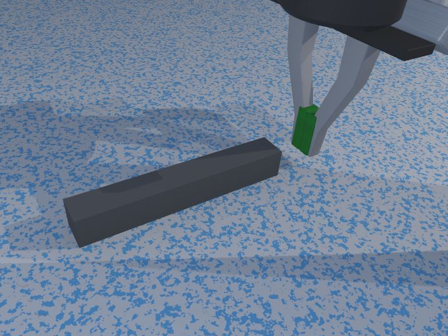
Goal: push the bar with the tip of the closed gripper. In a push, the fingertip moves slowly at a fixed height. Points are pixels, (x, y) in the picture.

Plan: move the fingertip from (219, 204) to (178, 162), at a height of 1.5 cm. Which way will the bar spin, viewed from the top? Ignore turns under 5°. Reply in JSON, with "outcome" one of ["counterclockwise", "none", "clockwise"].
{"outcome": "counterclockwise"}
